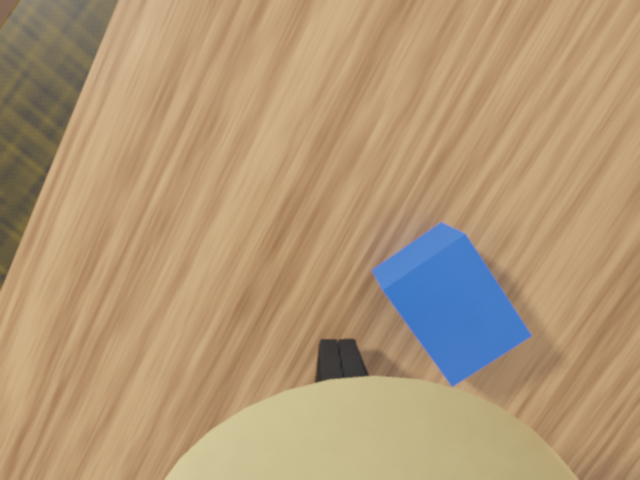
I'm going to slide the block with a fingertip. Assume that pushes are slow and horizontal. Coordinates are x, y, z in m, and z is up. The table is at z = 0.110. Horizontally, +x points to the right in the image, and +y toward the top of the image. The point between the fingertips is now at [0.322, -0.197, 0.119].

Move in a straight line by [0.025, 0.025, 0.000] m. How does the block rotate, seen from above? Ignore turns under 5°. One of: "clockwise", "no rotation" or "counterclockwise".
clockwise

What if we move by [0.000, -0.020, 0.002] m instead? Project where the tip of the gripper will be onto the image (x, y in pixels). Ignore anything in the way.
[337, 424]

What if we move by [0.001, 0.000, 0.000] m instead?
[341, 368]

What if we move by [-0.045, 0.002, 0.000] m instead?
[207, 363]

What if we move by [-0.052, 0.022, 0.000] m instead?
[181, 310]
